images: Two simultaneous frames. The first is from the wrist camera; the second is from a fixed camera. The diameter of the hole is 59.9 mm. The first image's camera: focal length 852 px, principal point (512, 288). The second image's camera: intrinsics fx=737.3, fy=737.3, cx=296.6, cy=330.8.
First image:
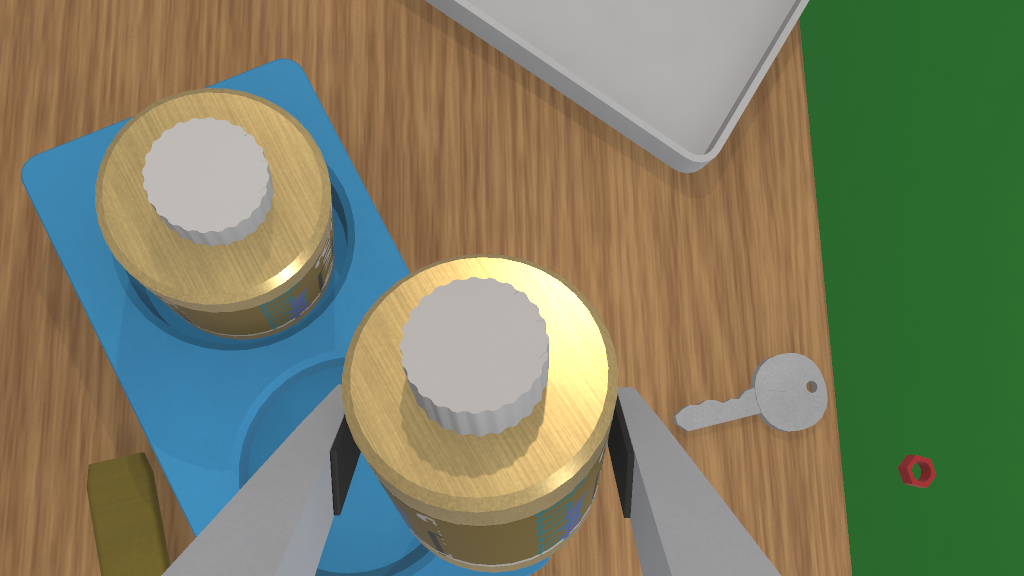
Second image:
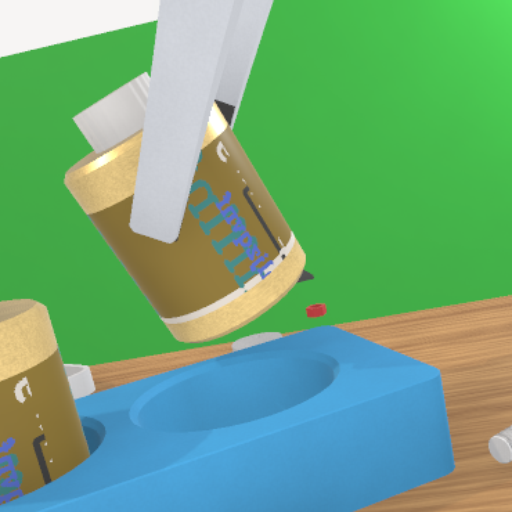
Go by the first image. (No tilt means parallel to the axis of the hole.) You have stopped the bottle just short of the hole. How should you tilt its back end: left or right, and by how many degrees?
Right, 12°
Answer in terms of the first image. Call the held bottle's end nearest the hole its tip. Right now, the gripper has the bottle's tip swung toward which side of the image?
Right
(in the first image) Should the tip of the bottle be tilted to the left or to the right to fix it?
The tip should be tilted to the left.
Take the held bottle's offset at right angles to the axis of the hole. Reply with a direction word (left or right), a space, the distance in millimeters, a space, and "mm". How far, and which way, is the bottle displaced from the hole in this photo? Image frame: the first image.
right 34.6 mm
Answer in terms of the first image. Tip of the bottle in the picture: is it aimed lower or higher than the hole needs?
lower
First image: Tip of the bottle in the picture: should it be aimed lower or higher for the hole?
higher
